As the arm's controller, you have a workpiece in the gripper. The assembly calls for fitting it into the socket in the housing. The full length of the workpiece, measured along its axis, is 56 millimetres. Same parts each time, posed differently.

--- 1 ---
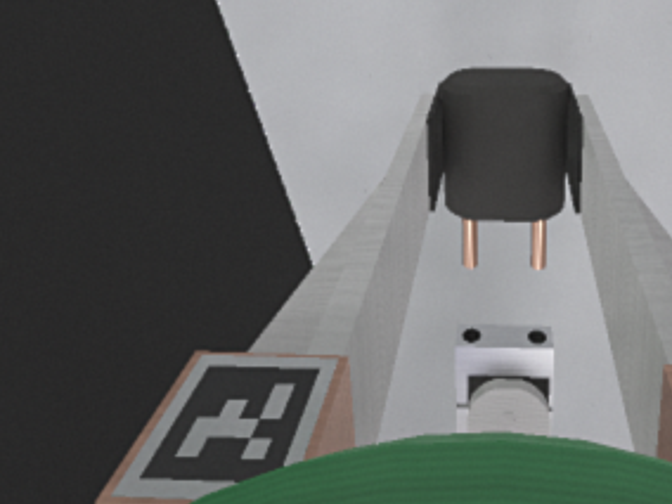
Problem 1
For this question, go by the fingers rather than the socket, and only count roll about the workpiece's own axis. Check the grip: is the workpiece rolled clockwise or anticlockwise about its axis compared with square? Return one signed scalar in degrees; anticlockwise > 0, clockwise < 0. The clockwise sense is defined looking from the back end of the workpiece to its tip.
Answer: 0

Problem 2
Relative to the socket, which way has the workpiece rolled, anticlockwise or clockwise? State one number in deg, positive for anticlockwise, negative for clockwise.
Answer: 0

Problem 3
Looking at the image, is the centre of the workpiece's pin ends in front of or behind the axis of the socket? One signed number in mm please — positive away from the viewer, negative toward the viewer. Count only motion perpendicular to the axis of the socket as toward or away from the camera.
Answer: 0

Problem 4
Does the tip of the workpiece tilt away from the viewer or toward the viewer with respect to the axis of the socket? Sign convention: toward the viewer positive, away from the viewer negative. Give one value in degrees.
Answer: 0

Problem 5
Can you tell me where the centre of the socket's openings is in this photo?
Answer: [504, 336]

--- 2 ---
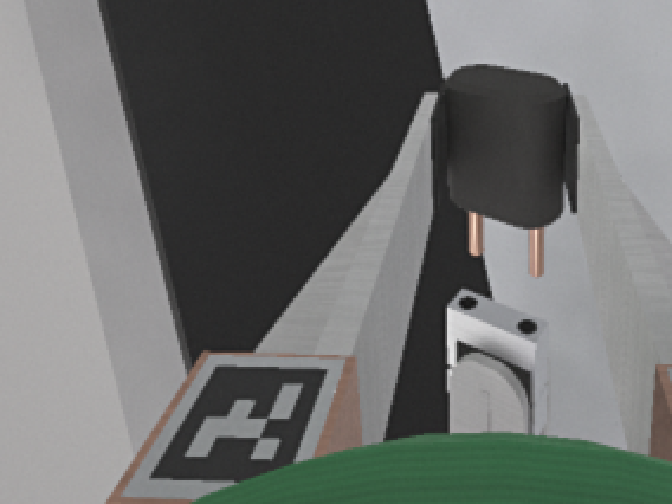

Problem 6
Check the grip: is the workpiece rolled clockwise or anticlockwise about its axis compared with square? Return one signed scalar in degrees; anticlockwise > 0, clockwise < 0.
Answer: -28

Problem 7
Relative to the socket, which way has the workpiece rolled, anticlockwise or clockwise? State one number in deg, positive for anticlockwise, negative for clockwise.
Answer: -1

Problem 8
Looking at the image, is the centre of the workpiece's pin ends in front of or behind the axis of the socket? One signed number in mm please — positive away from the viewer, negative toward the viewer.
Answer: 4

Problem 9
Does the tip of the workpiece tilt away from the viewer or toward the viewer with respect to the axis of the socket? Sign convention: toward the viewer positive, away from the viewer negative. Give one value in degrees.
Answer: -2

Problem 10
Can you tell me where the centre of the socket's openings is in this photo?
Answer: [496, 314]

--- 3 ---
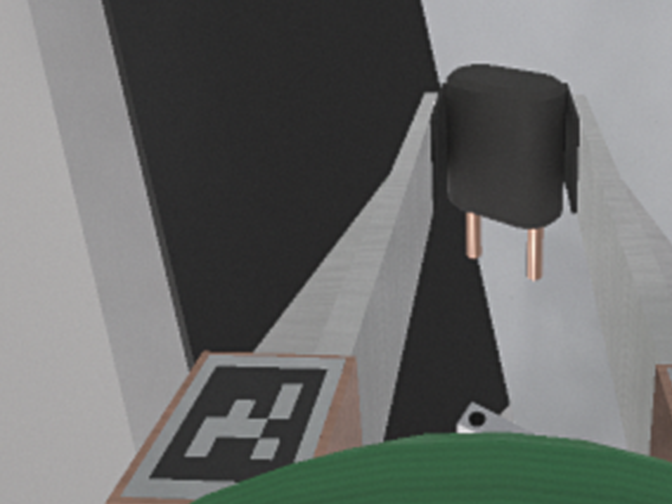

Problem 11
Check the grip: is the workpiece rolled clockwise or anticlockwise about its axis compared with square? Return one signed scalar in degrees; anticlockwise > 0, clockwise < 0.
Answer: -28

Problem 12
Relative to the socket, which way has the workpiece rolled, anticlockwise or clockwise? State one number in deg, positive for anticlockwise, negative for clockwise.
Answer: 0

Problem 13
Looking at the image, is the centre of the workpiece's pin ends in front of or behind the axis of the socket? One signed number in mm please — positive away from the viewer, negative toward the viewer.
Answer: 0

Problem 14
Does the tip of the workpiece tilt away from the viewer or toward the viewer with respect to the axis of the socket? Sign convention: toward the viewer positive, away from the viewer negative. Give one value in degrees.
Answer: 0

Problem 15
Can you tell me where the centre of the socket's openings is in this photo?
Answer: [503, 432]

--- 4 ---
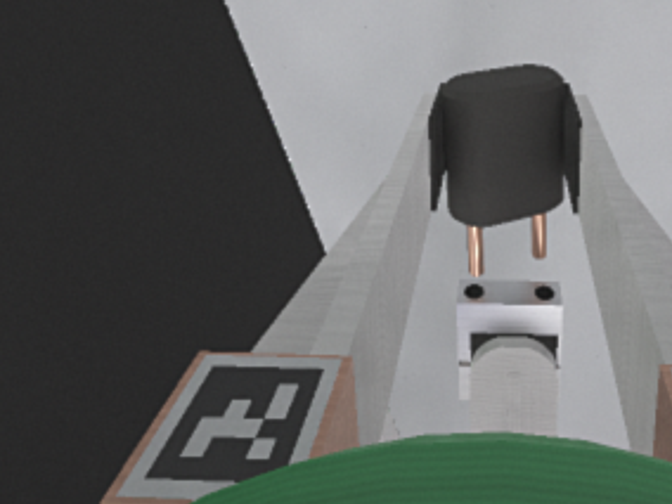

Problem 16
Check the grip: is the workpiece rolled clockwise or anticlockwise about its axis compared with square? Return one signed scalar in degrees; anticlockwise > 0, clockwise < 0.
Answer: 22

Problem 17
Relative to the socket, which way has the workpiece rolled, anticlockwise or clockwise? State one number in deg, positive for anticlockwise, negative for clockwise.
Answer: 22

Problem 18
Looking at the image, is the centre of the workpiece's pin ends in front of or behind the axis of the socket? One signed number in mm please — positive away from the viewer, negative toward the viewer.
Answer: 8

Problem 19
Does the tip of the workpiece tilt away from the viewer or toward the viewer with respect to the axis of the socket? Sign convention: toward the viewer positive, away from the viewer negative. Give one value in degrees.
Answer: 3

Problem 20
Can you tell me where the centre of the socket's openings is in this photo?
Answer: [509, 292]

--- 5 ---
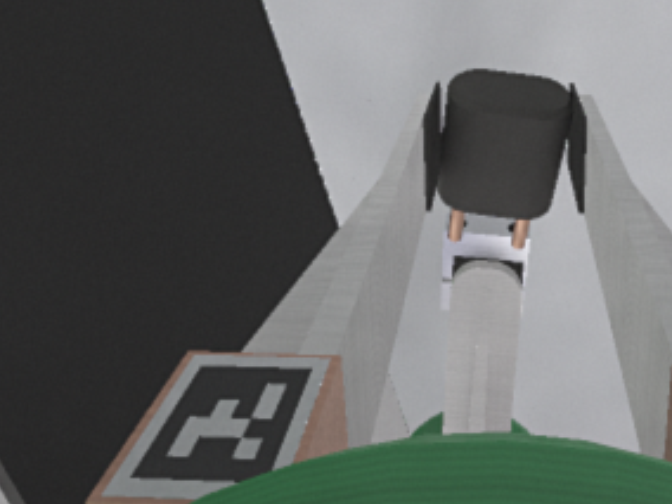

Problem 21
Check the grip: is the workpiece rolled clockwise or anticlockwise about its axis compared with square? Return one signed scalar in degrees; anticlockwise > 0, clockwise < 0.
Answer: -1

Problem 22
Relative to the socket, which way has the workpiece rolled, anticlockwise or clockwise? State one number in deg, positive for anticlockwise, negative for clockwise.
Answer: 2

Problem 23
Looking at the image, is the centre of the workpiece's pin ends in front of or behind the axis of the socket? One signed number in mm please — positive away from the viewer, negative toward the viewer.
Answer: -16

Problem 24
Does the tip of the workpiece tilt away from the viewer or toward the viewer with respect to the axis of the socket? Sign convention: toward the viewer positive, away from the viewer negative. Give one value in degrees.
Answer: -8

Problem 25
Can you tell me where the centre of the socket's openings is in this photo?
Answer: [487, 225]

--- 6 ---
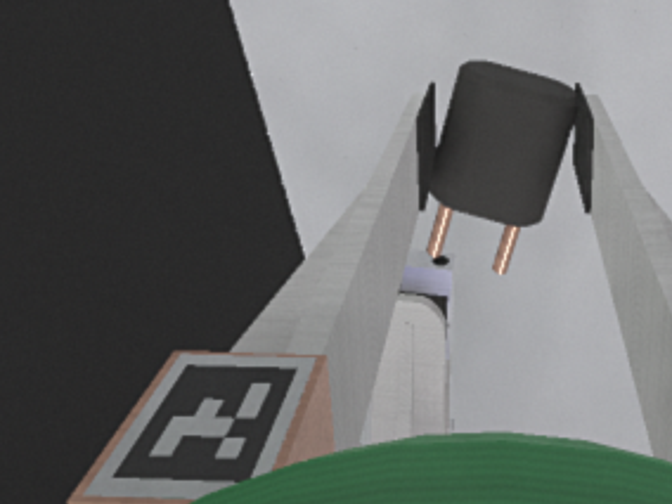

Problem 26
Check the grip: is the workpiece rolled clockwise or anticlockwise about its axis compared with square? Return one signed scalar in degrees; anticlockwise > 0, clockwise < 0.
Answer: 0

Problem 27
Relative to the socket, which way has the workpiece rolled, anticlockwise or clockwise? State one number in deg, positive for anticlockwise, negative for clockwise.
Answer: 3

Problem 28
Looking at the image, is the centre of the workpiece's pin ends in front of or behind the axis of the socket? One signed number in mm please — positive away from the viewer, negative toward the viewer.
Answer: -26

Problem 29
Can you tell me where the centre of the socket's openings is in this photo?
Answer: [411, 257]
